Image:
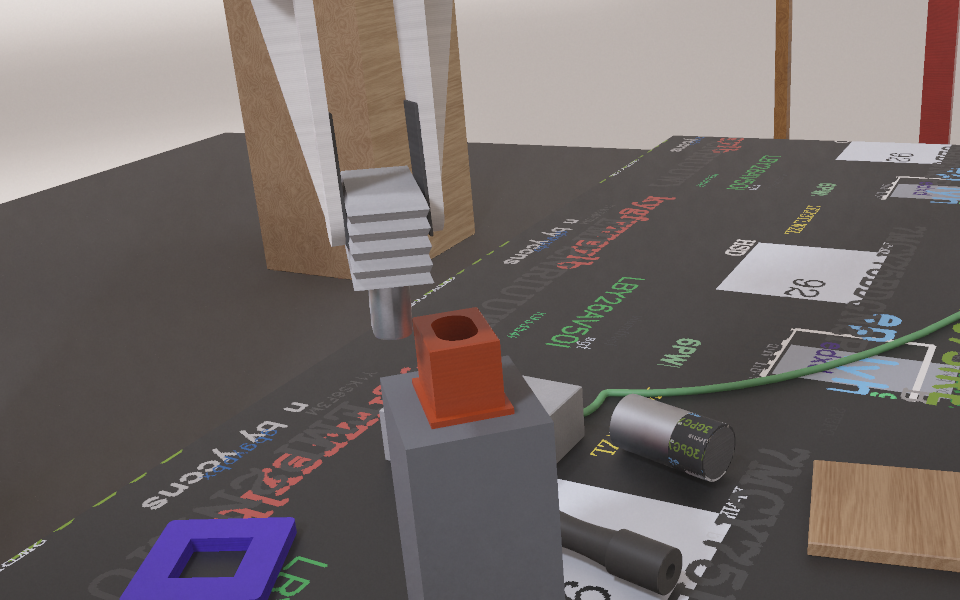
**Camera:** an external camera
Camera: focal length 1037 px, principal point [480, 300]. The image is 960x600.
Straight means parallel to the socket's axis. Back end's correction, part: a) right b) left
b
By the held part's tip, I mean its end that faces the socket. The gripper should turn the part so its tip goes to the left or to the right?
So the tip goes to the right.
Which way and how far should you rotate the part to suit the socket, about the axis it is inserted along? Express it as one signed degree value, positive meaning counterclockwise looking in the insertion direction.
+3°
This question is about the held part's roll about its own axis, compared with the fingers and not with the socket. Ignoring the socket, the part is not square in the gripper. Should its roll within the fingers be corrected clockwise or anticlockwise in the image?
Anticlockwise
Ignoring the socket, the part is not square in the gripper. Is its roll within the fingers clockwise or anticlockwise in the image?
Clockwise
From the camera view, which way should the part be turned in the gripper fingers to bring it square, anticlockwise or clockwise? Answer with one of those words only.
anticlockwise
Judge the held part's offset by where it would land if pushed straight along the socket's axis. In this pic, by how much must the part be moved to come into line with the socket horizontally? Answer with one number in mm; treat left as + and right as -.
-18 mm
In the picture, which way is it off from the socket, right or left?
left
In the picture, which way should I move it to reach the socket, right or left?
right
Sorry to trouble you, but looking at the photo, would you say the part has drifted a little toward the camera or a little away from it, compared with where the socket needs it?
toward
